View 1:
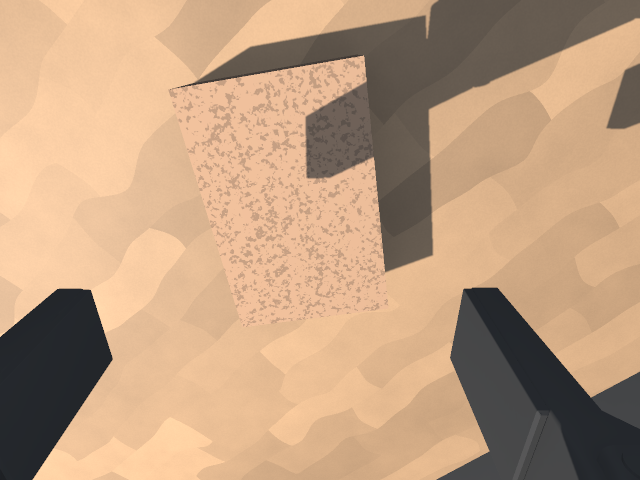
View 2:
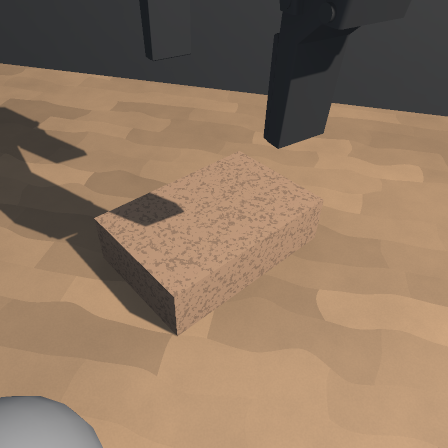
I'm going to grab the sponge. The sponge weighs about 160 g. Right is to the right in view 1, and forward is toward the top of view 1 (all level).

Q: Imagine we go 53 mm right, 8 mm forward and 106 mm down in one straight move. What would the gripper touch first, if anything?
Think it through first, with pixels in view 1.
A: Path of the gripper's tip: (279, 324) to (407, 171)
Height above the table: 94 mm to -13 mm
After 73 mm, a finger hits the sponge at (263, 233).
Answer: The sponge
